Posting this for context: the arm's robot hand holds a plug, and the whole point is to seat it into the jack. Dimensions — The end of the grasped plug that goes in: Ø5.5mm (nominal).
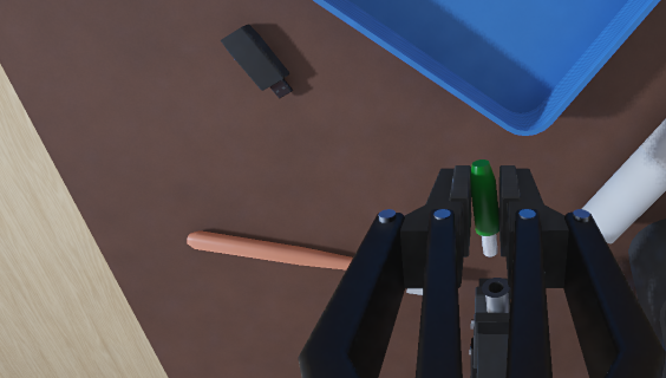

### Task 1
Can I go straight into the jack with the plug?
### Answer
Not yet. Move the plug 4.0 mm farther from the camera. Then slide it straight in.
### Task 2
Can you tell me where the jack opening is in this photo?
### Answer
[495, 287]
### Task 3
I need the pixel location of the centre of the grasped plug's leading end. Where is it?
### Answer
[490, 253]
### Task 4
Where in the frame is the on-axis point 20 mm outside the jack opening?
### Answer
[491, 245]
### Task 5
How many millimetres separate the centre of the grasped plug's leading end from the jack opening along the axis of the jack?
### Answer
19.4 mm
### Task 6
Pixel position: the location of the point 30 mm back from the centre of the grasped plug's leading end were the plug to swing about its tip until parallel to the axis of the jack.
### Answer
[482, 182]
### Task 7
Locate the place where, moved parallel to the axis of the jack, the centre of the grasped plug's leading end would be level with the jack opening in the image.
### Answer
[495, 294]
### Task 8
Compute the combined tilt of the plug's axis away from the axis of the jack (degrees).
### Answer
0°
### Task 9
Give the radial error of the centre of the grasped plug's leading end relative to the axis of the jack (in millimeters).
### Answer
4.0 mm
